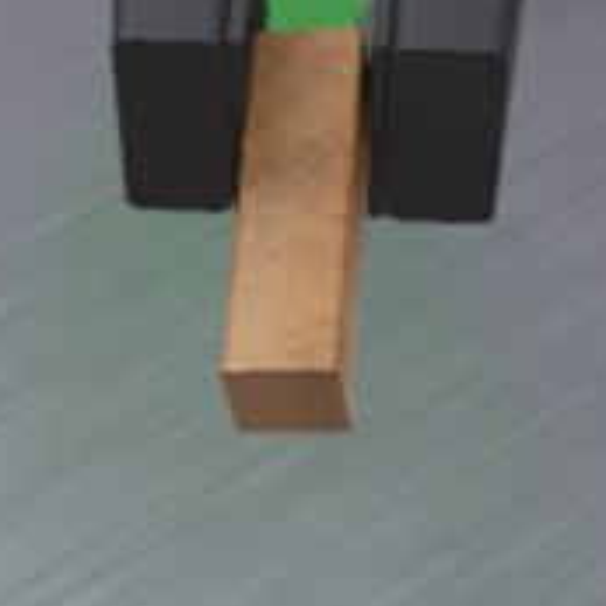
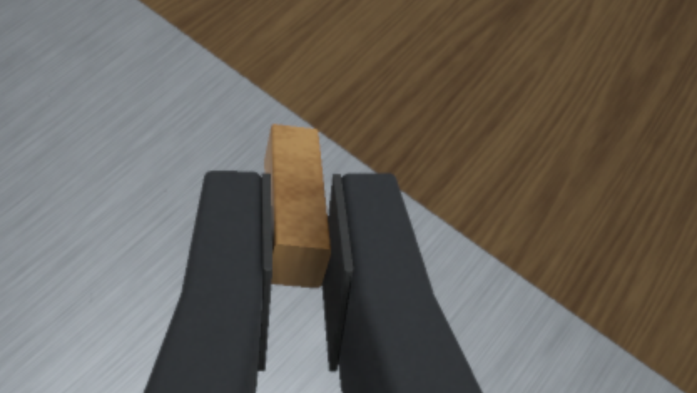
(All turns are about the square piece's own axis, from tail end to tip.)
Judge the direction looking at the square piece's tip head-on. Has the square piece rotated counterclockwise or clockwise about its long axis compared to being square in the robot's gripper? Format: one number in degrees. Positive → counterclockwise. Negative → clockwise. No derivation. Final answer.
7
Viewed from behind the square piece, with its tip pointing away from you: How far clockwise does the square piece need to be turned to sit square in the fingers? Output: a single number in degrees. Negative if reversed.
-7
